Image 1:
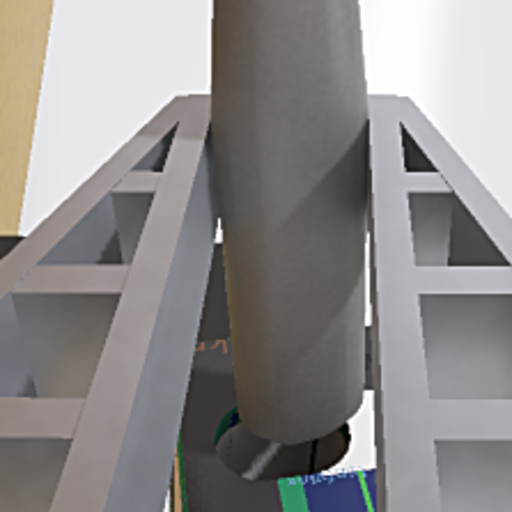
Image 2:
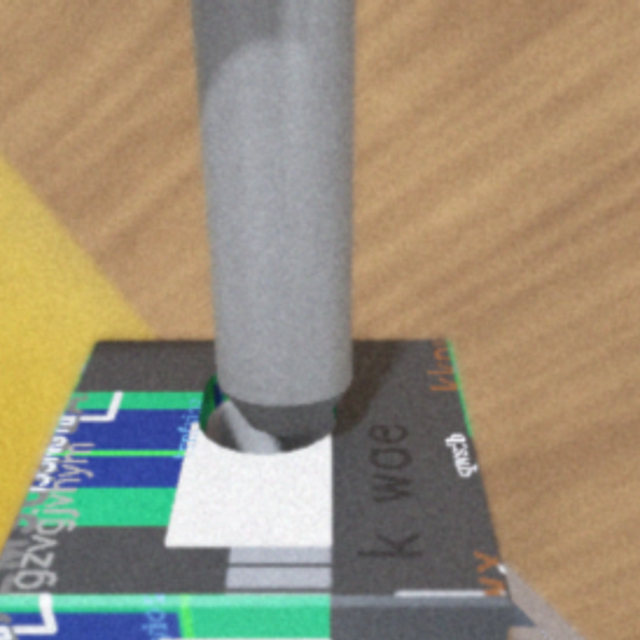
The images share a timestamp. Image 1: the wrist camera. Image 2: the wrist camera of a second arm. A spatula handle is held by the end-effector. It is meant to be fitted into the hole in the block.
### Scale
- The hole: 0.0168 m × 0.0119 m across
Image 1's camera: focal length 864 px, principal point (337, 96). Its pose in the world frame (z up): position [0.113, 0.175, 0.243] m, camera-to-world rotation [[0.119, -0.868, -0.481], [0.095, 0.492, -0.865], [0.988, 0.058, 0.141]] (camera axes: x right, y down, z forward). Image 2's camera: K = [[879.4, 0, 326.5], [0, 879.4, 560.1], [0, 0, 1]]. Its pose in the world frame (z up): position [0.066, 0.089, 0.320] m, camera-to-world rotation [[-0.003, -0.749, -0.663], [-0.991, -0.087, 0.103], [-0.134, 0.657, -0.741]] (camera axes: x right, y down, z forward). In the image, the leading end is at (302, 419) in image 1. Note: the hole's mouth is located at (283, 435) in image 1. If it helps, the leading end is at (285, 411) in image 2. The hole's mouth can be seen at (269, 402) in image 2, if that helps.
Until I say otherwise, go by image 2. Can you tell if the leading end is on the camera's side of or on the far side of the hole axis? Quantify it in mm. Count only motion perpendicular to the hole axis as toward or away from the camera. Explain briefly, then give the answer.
Image 2: leading end at (285, 411), hole at (269, 402)
Image 1: leading end at (302, 419), hole at (283, 435)
Let g be the gap along the axis, d the offset away from image 2's camera, and s the offset to the right in image 2
s ≈ 1.3 mm
In image 2 it looks -0.8 mm out along the axis: 0.87 g + 0.5 d = -0.8
In image 1 it looks 2.1 mm across the axis (right is positive): -0.95 d - 0.31 s = 2.1
Solving: g = 0.6 mm, d = -2.6 mm
Answer: camera's side, 2.6 mm

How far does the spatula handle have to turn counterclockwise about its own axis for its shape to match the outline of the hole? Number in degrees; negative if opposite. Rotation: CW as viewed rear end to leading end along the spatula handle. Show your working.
Across its leading end, its midline runs from (247, 412) to (322, 409)
Matched to the hole, that would run from (247, 411) to (322, 411)
So it's rolled about 5° counterclockwise
Answer: -5

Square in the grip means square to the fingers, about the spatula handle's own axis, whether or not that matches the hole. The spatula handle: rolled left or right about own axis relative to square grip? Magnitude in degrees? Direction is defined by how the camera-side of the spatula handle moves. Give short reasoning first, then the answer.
Across its leading end, its midline runs from (247, 412) to (322, 409)
Square in the fingers, that would run from (249, 407) to (321, 414)
So it's rolled about 19° right
Answer: right, 19 degrees

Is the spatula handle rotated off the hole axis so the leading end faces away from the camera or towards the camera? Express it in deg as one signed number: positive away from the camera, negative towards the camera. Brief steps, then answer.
If it were straight, the spatula handle would be seen about 60° from end-on
It's seen about 65° from end-on
Its rear end leans 65 - 60 = 5° away from the camera, so its leading end points towards the camera
Answer: -5
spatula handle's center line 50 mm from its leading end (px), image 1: (288, 66)
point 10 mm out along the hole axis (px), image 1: (289, 377)
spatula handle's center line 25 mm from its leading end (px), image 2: (274, 76)
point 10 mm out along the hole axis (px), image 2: (263, 292)
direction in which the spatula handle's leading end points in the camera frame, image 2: [0.00, 0.83, 0.56]
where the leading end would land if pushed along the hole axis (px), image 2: (285, 417)
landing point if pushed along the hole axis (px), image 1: (301, 423)
